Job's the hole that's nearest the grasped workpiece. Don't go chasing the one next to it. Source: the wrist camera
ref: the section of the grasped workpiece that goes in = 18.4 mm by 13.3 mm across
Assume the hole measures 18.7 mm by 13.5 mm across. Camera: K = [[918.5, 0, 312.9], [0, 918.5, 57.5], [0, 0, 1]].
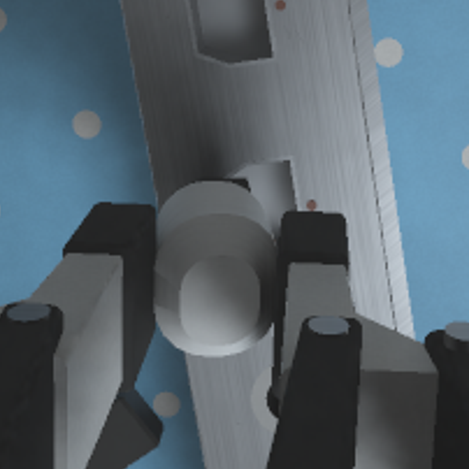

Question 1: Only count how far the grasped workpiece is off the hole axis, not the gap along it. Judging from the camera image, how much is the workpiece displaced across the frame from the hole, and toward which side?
9 mm toward the left
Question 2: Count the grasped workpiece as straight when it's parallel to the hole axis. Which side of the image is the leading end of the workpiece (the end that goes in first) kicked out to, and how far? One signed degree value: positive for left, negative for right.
9°
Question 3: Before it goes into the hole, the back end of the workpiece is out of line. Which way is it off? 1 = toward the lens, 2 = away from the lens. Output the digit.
1
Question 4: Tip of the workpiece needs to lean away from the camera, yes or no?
No
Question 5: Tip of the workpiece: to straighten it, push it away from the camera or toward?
Toward
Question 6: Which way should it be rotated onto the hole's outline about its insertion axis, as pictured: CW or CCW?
CCW
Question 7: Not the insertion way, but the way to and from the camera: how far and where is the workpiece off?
3 mm too far from the camera
